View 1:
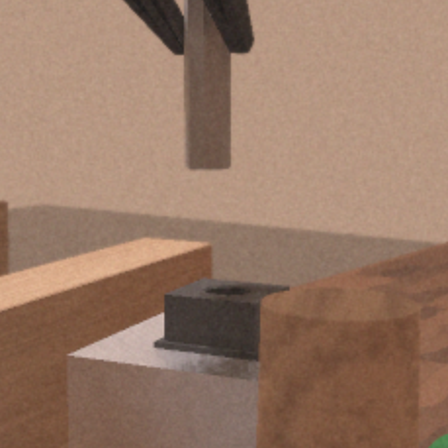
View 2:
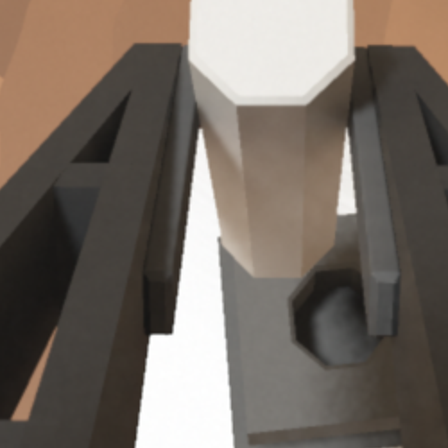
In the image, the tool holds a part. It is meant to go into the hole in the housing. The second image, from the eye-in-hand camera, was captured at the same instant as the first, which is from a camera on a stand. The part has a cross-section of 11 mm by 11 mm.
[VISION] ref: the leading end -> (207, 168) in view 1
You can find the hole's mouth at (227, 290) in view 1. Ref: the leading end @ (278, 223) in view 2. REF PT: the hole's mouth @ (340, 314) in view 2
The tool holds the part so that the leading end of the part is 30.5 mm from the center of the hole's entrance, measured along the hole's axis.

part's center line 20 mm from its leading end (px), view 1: (207, 90)

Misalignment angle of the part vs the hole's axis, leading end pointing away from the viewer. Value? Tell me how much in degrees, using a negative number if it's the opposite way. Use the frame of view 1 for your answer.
-1

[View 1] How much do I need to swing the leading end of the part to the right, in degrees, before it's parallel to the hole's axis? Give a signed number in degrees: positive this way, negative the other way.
0

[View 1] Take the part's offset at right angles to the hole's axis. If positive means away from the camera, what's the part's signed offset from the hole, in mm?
+6.1 mm

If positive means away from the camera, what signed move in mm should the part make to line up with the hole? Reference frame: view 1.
-6.1 mm
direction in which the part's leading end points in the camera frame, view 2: [-0.02, 0.47, 0.88]
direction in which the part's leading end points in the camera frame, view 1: [0.01, 0.99, 0.11]
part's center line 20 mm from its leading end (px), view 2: (276, 157)

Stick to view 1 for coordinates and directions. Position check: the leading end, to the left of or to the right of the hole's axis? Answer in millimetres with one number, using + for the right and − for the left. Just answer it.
-5.4
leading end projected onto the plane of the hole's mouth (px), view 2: (276, 292)
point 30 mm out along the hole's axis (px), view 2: (355, 252)
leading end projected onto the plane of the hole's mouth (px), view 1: (206, 285)
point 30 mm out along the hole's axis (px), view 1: (228, 172)

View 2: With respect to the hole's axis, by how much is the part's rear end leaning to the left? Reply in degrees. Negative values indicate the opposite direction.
1

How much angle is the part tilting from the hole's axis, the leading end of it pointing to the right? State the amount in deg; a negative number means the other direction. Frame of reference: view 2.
1
